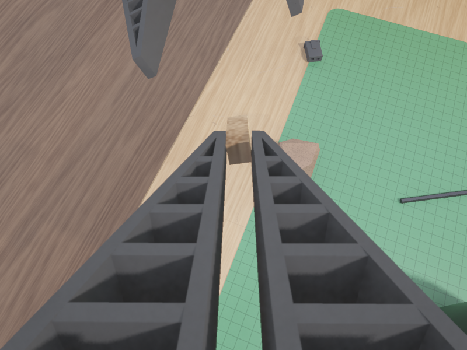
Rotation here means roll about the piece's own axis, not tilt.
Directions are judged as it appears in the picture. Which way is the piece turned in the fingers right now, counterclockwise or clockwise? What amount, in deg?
counterclockwise, 8 degrees
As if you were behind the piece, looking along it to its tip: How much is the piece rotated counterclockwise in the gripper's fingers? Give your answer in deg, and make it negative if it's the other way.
8
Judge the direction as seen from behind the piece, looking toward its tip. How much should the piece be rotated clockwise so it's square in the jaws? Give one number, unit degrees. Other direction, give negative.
8
